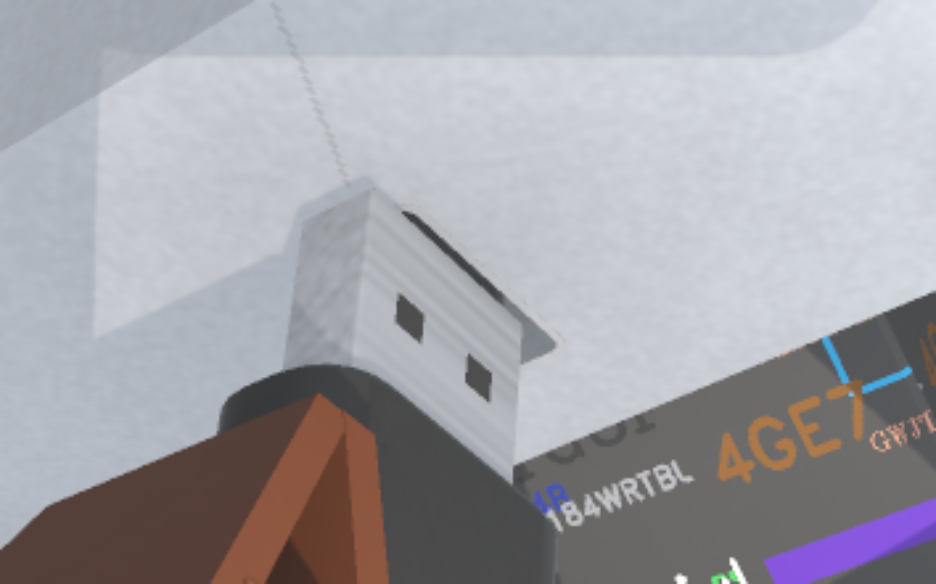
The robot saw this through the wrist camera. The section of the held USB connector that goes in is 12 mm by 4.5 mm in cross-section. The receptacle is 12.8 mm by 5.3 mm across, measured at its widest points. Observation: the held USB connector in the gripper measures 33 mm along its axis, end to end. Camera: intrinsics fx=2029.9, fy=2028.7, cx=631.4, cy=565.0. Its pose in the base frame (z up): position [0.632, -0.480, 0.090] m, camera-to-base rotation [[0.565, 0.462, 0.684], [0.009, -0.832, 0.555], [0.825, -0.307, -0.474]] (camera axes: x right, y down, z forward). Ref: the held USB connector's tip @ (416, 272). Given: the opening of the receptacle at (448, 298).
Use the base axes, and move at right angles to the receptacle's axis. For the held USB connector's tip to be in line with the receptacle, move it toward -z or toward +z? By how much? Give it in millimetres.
-z, 2.1 mm
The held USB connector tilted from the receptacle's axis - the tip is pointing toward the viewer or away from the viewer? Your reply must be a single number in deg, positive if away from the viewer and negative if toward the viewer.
-1.4
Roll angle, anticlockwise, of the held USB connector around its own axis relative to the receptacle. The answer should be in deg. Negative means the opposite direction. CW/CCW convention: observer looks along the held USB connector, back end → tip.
-1.3
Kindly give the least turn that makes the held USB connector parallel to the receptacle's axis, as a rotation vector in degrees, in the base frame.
[-1, 0, -1]
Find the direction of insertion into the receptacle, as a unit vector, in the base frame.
[0.00, 1.00, 0.00]
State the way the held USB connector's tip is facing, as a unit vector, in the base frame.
[-0.01, 1.00, 0.02]
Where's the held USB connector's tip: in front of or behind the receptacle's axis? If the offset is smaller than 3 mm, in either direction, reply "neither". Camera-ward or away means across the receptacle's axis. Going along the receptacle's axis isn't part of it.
in front
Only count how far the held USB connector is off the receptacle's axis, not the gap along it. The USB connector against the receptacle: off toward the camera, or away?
toward the camera
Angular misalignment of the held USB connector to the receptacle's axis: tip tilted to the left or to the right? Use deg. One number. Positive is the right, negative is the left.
0.4
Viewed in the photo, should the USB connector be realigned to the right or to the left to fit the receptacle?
Right
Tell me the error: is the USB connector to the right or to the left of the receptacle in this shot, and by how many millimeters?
To the left, 1.7 millimeters
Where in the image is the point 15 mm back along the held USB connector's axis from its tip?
(391, 527)
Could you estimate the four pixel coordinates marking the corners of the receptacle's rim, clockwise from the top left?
(327, 248), (408, 206), (561, 346), (483, 381)
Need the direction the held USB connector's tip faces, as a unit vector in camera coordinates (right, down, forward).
[0.02, -0.84, 0.54]
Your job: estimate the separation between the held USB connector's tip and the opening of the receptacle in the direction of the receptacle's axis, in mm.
2.8 mm
